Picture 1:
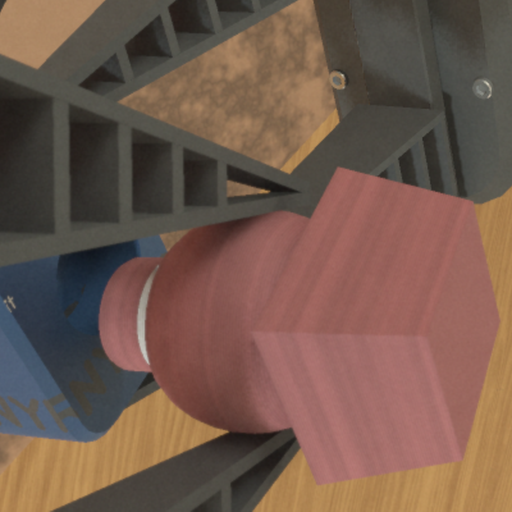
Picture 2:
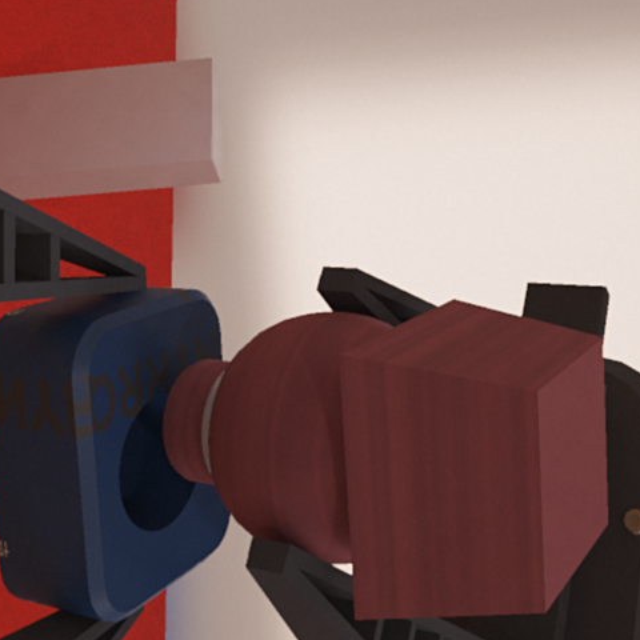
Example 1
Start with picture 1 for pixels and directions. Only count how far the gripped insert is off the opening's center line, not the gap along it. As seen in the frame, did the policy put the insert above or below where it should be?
Below
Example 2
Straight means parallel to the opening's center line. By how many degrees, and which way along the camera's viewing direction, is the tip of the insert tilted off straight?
2° toward the camera
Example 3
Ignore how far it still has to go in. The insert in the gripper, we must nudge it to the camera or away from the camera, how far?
To the camera, 2.1 mm.
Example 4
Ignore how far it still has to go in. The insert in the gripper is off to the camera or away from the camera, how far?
Away from the camera, 2.1 mm.
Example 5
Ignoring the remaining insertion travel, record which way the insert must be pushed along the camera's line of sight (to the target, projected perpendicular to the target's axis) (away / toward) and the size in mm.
Toward, 2.1 mm
